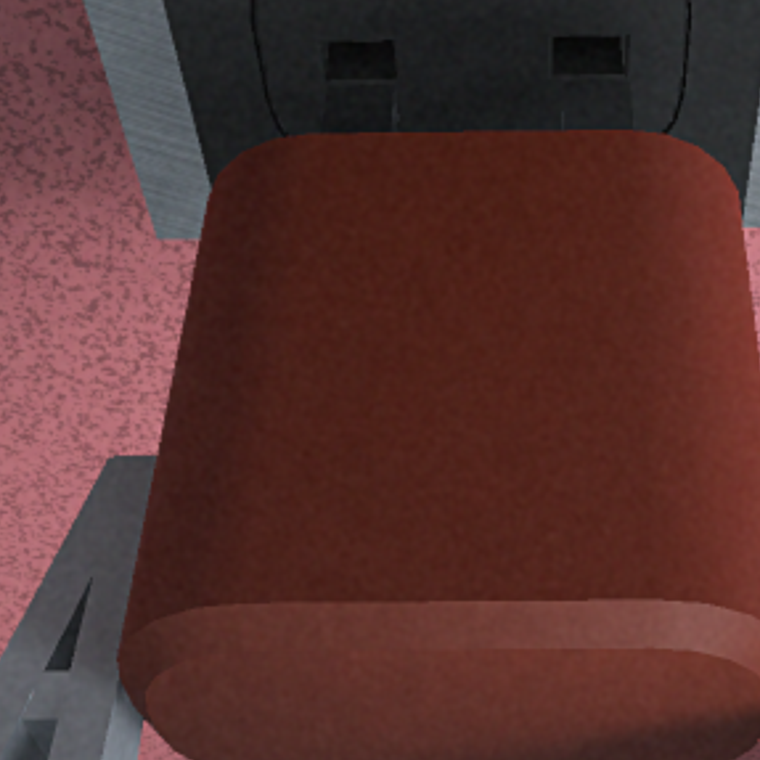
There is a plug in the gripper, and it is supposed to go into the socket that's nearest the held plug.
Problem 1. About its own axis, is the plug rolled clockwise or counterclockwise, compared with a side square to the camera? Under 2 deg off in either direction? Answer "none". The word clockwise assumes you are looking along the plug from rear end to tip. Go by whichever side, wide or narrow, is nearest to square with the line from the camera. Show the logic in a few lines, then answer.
Across its tip, its midline runs from (330, 98) to (629, 94)
Square to the camera, that would run from (329, 91) to (628, 102)
So it's rolled about 4° counterclockwise
Answer: Counterclockwise
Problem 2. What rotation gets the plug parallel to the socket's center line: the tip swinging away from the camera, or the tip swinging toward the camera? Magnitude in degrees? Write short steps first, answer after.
If it were straight, the plug would be seen about 41° from end-on
It's seen about 41° from end-on
Its rear end leans 41 - 41 = 0°
Answer: 0 deg
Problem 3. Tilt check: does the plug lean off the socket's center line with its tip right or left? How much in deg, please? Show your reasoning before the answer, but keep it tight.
Tip at (479, 96)
50 mm back along its center line: (465, 550)
If it were straight, that would be at (476, 553)
The difference has a component of 11.4 px left
At about 13.73 px/mm, that's 11.4 / 13.73 = 0.8 mm
Its rear end leans asin(0.8 / 50) = 1° that way, so its tip points right
Answer: Right, 1 deg
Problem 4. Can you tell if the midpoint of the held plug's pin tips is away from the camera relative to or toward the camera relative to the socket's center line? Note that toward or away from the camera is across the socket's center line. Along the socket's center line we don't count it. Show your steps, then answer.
Tip at (479, 96), socket at (473, 60)
Gap along the axis ≈ 4.0 mm
Pushed straight in, it lands at (479, 69)
Its miss has a component of 8.6 px away from the camera
Scale that way ≈ 8.17 px/mm
Offset = 8.6 / 8.17 = 1.1 mm
Answer: Away
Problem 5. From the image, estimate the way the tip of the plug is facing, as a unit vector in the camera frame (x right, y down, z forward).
[0.00, -0.78, 0.63]
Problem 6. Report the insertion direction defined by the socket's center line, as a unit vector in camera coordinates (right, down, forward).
[-0.02, -0.78, 0.62]
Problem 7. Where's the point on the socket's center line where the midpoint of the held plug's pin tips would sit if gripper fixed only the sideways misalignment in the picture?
(473, 88)
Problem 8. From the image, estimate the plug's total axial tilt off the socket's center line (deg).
1 deg
